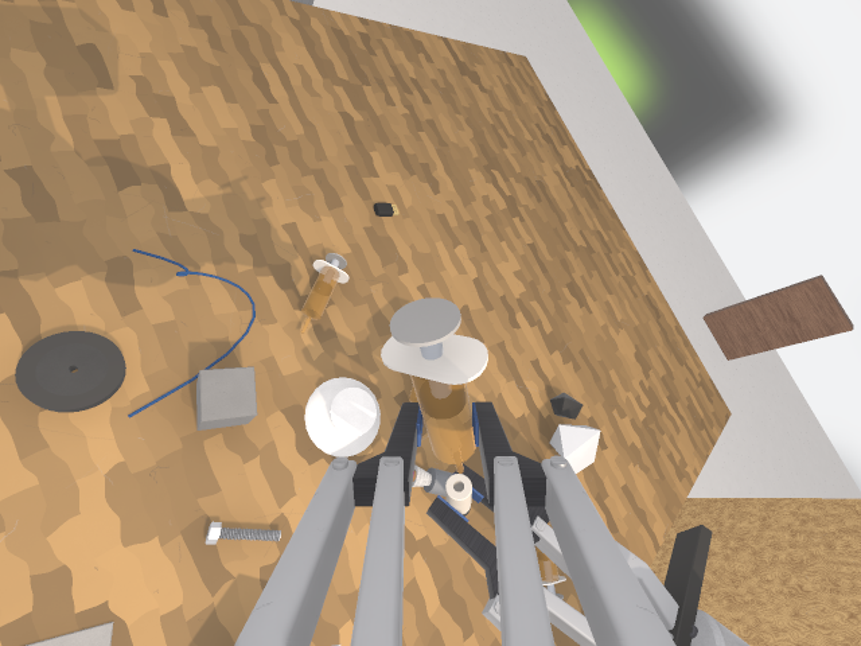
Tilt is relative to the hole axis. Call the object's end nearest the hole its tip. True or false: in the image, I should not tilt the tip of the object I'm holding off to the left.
False

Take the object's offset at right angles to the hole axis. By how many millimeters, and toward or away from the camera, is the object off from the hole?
3.3 mm away from the camera.

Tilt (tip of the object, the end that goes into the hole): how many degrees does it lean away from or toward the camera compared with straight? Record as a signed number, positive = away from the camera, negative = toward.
-5°

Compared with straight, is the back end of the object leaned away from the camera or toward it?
Away from the camera

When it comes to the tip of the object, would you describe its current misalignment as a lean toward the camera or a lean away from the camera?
Toward
